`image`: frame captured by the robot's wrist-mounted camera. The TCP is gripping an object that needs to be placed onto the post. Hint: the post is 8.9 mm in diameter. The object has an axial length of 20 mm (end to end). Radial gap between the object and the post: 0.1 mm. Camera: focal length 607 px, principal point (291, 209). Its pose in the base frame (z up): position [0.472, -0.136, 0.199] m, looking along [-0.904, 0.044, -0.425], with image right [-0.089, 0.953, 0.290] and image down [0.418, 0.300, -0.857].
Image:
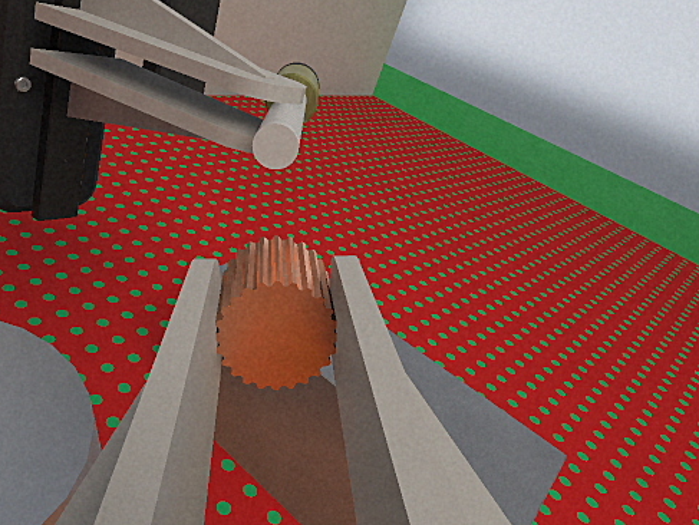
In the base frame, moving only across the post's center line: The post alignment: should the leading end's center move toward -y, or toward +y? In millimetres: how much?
-y, 8.3 mm

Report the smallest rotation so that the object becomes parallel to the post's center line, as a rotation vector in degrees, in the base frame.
[1, -1, -5]

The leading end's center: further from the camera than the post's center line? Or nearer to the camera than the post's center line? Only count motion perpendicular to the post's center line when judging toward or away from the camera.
Further

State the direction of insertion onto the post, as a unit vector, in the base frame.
[-0.99, 0.00, -0.13]

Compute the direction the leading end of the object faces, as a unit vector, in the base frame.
[-0.99, -0.09, -0.12]

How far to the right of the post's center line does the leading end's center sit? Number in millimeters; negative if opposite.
5.9

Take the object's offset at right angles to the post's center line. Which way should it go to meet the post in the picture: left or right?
Left

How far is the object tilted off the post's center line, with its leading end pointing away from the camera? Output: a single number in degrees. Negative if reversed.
-1

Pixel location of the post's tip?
(275, 146)

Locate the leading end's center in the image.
(275, 285)

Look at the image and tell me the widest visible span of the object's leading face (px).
99 px

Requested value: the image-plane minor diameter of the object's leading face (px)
88 px

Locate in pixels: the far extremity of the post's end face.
(270, 168)

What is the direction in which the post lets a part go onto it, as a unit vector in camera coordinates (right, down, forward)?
[0.05, -0.30, 0.95]

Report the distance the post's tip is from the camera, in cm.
11.7 cm

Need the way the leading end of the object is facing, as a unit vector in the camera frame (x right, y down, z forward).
[-0.03, -0.34, 0.94]

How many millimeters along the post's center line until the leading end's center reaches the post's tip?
Unclear from nearly end-on: about 0 to 12 mm. A side view would help.

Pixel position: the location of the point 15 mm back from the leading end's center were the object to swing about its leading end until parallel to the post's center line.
(269, 320)

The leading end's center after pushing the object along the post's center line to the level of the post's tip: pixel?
(276, 279)
